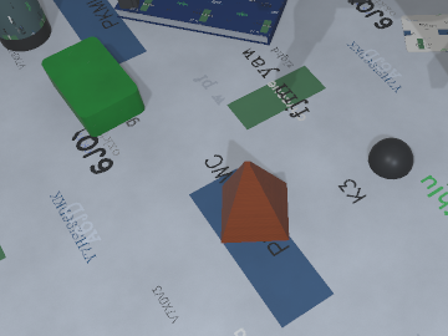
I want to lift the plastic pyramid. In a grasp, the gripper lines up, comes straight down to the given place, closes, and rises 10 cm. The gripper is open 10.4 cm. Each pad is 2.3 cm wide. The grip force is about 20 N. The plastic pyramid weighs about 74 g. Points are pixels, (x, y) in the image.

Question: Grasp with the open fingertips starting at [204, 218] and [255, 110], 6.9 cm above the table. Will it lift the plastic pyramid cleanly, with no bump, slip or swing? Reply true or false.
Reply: false
